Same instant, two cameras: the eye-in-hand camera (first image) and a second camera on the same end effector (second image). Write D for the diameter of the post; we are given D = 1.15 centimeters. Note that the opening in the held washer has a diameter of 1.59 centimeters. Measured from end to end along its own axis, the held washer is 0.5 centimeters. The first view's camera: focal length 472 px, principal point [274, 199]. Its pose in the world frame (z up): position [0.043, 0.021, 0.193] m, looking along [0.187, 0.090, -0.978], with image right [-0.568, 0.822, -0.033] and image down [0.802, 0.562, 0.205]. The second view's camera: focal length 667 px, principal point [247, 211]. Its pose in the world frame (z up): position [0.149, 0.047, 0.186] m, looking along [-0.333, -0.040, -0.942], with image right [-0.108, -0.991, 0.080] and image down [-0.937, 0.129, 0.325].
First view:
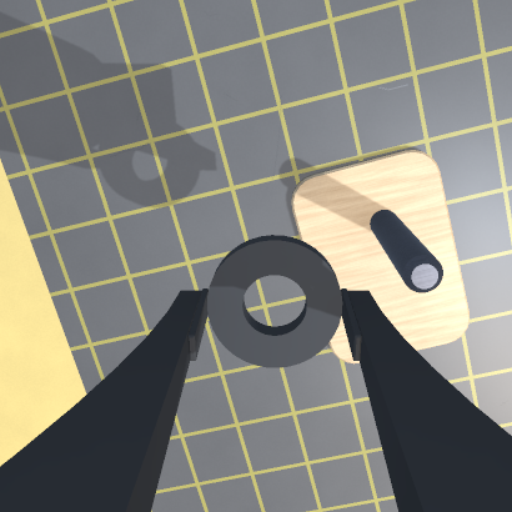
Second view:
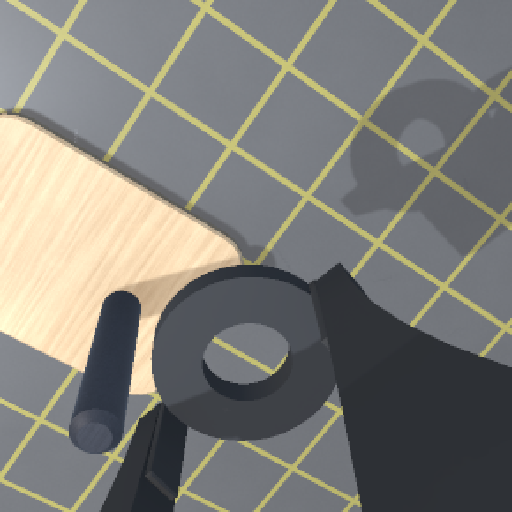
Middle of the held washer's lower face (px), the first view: [274, 297]
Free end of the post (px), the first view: [424, 276]
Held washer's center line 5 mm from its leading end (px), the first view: [274, 305]
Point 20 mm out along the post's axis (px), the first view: [448, 306]
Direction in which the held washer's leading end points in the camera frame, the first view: [0.01, -0.18, 0.98]
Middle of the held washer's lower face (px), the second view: [245, 346]
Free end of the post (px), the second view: [94, 437]
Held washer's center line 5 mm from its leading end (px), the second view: [247, 362]
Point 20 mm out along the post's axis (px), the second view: [79, 508]
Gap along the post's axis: 13 mm
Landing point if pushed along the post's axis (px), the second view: [240, 312]
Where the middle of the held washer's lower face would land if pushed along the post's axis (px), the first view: [276, 278]
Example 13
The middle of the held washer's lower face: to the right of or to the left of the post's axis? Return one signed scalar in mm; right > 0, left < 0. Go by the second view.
28
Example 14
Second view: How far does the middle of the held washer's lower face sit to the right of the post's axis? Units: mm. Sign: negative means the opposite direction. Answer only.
28
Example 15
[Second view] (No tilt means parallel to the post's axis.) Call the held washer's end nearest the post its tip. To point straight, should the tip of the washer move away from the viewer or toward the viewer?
away
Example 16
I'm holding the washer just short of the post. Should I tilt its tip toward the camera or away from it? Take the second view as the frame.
Away from the camera.
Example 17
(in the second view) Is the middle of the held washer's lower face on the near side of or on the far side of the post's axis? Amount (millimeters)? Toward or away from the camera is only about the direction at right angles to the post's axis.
31 mm to the near side
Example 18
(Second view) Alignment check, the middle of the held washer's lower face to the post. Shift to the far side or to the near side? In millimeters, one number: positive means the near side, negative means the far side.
-31
